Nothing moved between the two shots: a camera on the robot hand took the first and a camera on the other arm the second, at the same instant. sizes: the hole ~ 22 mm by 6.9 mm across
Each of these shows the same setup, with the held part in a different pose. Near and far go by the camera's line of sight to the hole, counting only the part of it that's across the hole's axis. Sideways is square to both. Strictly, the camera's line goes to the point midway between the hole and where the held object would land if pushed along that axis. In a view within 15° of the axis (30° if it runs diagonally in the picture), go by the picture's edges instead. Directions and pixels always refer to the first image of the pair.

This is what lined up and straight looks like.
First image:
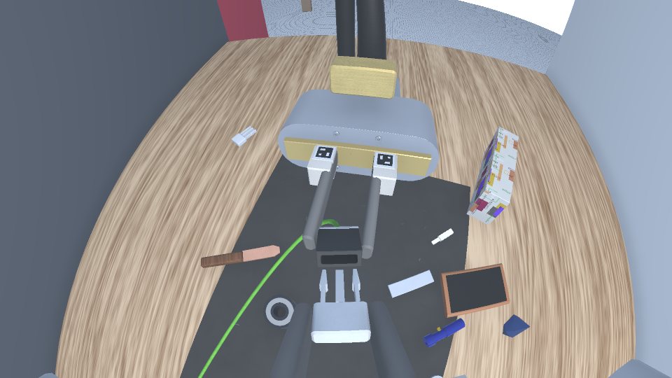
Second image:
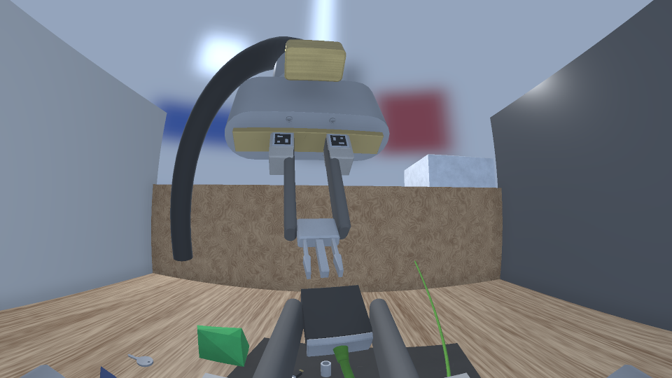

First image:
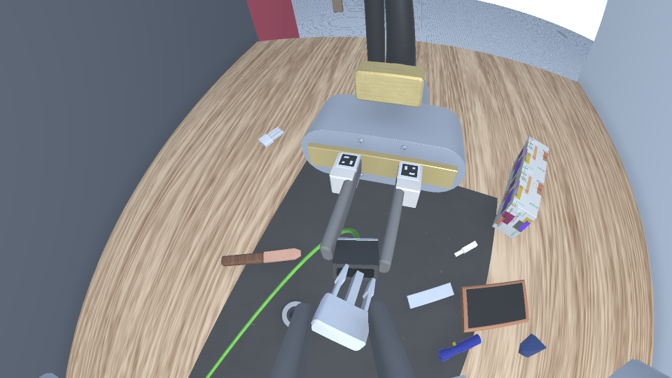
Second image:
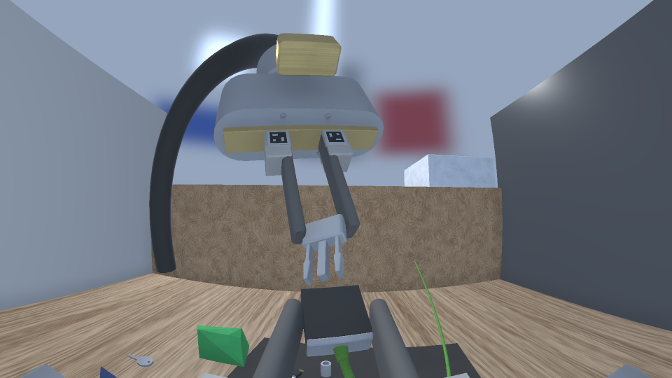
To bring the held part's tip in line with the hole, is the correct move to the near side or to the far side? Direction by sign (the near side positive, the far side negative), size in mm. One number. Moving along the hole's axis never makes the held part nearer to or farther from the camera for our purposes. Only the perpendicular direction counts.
-4.4

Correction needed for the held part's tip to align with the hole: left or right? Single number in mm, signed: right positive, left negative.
-2.0

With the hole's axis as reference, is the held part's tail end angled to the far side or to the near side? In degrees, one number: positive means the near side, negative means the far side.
0

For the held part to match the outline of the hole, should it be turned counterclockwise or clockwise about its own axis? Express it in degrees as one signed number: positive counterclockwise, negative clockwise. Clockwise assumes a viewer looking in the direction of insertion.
26

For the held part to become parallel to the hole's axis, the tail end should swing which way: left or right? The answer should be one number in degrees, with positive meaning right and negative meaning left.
9

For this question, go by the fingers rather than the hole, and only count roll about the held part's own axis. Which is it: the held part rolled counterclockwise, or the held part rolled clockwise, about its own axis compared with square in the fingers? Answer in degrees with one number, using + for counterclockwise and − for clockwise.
-26

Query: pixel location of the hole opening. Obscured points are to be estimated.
x=355, y=272

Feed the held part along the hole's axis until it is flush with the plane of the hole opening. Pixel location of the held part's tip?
x=359, y=267

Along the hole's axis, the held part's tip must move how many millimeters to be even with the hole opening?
6.7 mm

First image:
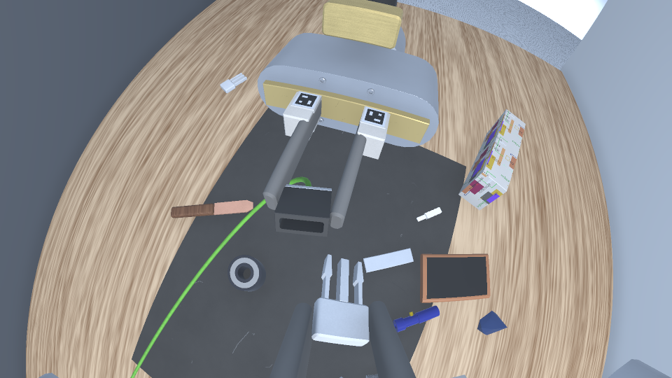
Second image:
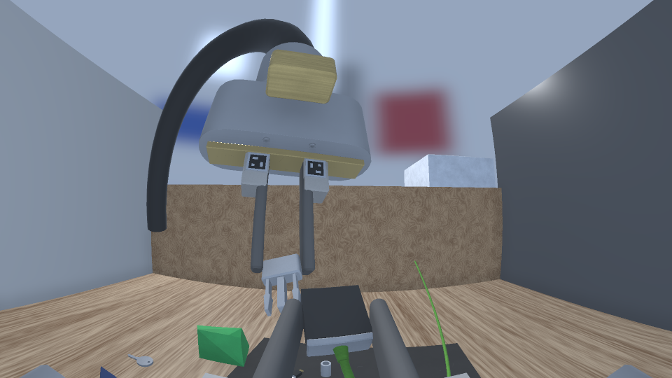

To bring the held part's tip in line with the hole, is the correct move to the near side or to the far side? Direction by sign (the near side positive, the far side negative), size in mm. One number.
18.3

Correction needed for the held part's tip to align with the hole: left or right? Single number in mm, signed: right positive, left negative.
-22.8

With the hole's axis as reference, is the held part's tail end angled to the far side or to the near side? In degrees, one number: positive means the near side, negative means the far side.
-9

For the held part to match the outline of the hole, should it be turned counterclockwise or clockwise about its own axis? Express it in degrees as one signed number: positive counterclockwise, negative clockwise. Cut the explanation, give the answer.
14

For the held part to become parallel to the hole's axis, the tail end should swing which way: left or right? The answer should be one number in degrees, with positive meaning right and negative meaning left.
1

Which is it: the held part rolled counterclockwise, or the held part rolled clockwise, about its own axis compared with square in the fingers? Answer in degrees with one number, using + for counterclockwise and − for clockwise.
-21

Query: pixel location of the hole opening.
x=301, y=225

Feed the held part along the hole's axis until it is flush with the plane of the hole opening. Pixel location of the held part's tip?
x=343, y=256

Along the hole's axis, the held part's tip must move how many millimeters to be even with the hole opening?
4.0 mm

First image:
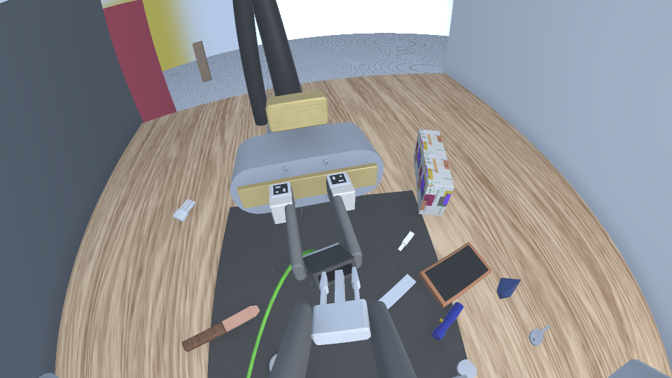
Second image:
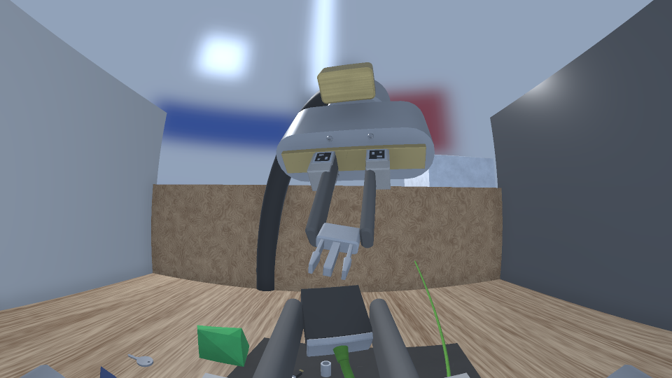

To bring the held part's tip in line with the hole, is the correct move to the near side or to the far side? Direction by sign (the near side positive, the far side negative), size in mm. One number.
-5.2

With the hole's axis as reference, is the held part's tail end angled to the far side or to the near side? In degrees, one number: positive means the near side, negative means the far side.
-1

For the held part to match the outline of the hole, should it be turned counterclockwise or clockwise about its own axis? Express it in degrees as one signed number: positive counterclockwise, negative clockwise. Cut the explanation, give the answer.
1

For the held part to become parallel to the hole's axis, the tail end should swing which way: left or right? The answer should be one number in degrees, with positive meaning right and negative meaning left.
24

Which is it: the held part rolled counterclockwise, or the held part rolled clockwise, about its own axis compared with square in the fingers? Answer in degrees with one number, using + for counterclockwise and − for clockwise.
10

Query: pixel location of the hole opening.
x=336, y=274

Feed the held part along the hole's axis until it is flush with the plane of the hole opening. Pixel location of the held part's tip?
x=333, y=266

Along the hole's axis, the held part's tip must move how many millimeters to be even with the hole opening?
9.5 mm

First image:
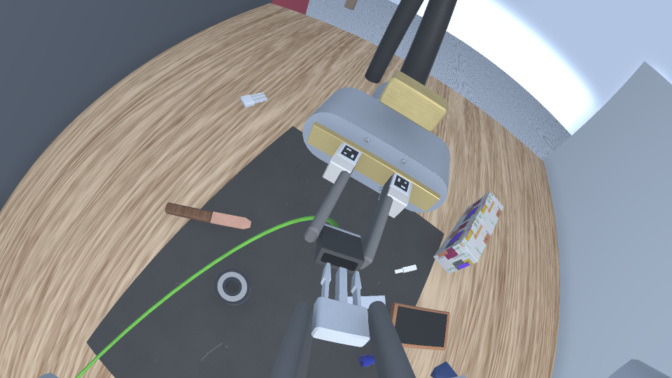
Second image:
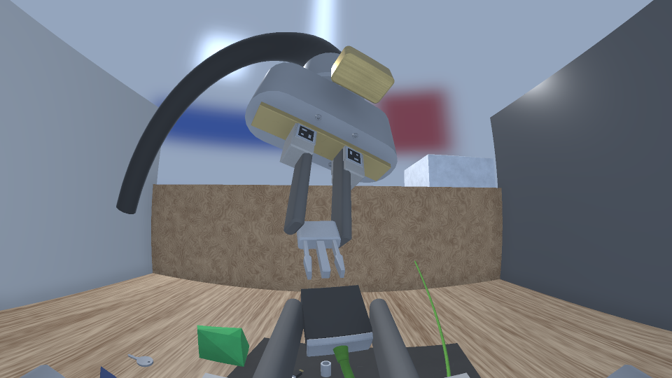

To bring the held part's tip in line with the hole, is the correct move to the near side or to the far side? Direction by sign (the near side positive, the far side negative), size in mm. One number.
-2.2

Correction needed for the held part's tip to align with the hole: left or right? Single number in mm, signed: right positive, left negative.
-0.9

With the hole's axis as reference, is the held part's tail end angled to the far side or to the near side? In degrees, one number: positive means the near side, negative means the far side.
-3

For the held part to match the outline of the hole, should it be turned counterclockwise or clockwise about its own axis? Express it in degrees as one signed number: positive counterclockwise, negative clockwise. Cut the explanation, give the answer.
-1

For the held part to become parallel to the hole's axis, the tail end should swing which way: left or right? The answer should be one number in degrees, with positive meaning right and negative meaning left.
2

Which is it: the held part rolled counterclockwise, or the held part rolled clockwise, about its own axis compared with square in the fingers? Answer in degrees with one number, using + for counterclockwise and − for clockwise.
-23

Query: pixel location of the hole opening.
x=339, y=262

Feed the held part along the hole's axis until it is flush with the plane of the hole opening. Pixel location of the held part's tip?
x=340, y=259

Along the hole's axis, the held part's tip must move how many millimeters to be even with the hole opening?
10.5 mm
